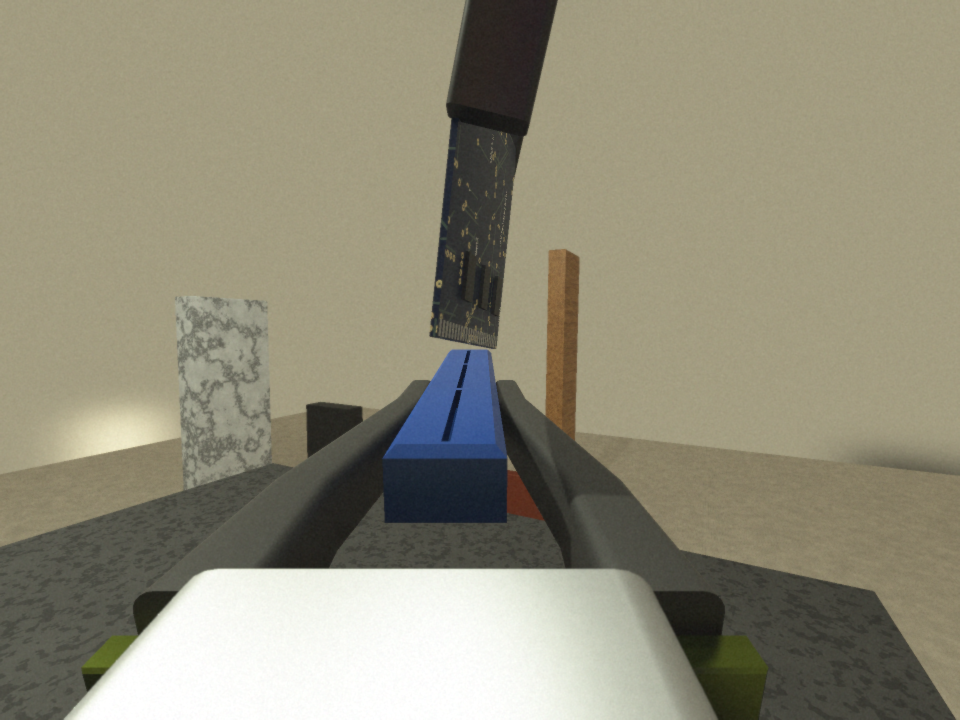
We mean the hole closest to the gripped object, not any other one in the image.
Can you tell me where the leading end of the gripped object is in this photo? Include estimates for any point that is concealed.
[469, 344]
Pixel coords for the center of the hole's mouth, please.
[453, 410]
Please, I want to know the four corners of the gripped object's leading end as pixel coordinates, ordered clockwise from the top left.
[430, 336], [437, 337], [495, 349], [491, 348]
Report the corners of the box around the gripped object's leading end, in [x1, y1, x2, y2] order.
[430, 336, 495, 349]
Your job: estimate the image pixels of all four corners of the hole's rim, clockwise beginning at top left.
[455, 390], [461, 390], [450, 441], [441, 441]
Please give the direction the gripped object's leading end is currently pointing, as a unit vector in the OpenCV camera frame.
[-0.10, 0.99, 0.01]
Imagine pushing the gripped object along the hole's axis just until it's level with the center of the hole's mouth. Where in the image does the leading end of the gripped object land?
[470, 408]
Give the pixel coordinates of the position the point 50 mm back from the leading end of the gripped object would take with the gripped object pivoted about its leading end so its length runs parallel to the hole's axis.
[469, 142]
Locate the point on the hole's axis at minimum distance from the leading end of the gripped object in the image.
[453, 344]
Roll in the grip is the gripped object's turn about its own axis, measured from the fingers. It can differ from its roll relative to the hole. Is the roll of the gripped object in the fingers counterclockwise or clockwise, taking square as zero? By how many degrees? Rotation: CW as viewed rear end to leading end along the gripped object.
clockwise, 17°
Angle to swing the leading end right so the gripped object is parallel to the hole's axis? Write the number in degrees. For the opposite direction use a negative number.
6
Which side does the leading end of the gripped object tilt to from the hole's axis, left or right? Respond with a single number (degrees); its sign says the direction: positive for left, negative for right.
6
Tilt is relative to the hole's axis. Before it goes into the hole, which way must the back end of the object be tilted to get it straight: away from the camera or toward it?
The back end must be tilted 8° toward the camera.
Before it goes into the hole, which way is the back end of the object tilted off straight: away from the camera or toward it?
The back end is tilted 8° away from the camera.
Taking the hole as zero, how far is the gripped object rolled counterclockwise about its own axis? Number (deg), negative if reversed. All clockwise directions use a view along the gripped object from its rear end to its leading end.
-16
